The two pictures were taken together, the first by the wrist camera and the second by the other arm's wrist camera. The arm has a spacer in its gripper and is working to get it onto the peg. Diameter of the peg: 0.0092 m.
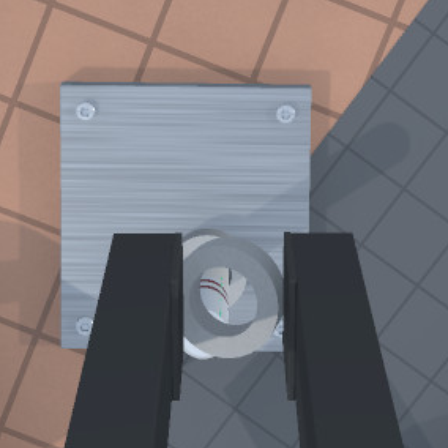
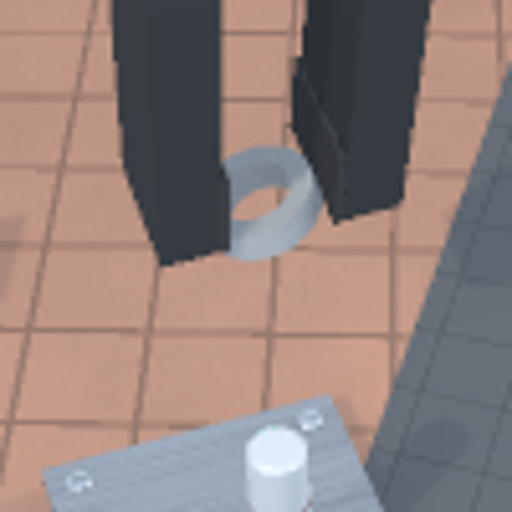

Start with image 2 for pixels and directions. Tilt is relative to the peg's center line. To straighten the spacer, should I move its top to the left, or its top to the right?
Top to the right
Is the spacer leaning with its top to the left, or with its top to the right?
Top to the left
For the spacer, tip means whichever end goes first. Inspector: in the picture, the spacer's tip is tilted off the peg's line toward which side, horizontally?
Right
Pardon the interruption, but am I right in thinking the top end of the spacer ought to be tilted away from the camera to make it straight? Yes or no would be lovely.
Yes
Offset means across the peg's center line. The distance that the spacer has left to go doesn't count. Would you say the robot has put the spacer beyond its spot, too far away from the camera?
Yes
